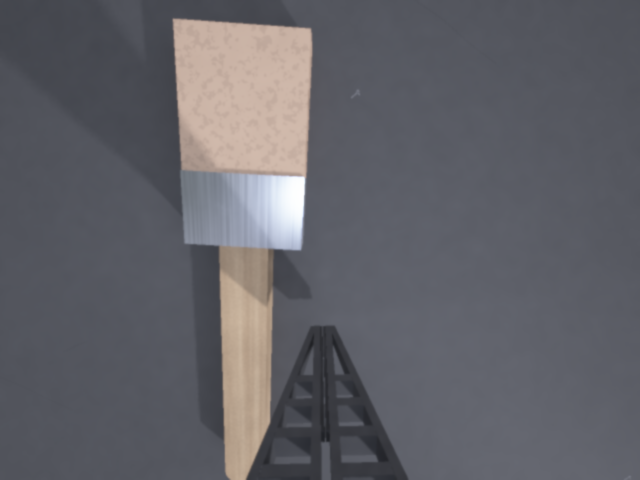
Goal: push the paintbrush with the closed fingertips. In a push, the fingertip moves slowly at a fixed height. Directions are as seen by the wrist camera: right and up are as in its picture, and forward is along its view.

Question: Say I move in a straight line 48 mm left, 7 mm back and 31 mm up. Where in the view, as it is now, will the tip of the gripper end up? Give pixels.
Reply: (200, 257)

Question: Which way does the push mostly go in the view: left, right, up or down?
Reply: left

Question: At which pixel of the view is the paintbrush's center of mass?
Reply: (247, 252)

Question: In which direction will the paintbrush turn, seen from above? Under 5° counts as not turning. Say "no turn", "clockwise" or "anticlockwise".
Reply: clockwise
